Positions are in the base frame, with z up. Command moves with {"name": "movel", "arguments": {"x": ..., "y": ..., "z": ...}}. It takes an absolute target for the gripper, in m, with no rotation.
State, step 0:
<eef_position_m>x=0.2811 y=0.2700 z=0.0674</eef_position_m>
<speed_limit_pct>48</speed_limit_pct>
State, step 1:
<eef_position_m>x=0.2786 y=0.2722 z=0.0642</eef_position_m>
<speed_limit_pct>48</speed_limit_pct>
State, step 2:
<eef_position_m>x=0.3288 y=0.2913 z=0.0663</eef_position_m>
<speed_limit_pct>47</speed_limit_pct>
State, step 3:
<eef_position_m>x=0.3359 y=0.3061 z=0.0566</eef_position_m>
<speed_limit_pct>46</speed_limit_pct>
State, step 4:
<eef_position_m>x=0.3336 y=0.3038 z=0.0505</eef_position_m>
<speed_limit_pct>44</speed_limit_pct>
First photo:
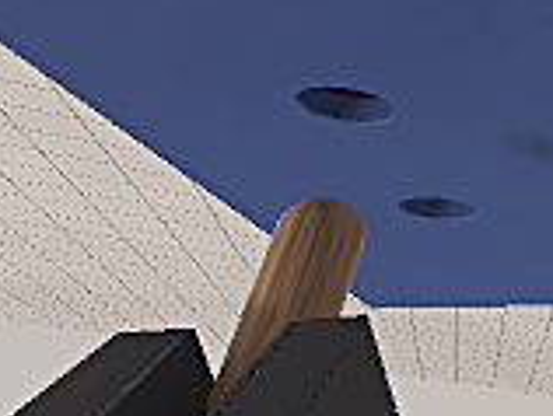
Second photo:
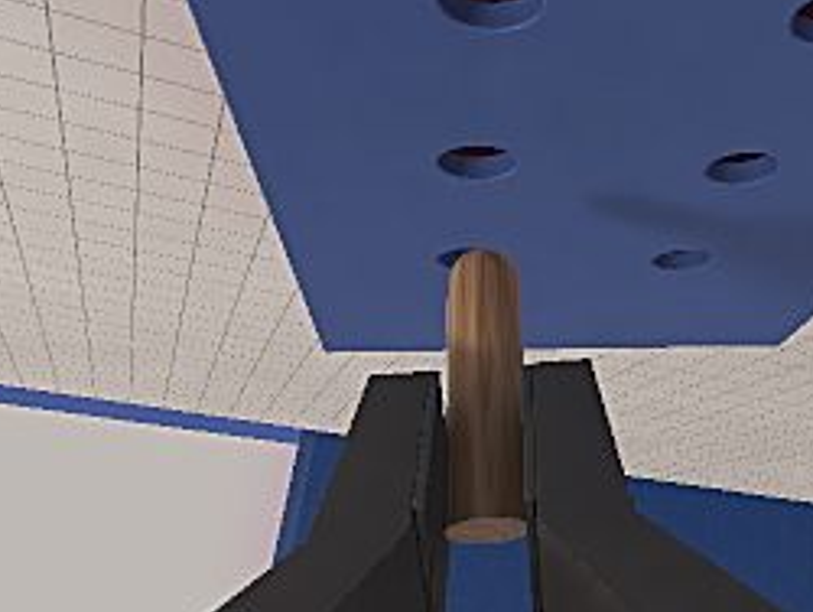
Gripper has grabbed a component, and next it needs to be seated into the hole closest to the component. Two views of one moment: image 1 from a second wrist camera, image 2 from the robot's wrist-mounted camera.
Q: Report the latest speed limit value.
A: 44%

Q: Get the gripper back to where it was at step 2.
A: {"name": "movel", "arguments": {"x": 0.3288, "y": 0.2913, "z": 0.0663}}

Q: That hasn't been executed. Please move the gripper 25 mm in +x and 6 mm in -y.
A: {"name": "movel", "arguments": {"x": 0.3586, "y": 0.2978, "z": 0.0505}}
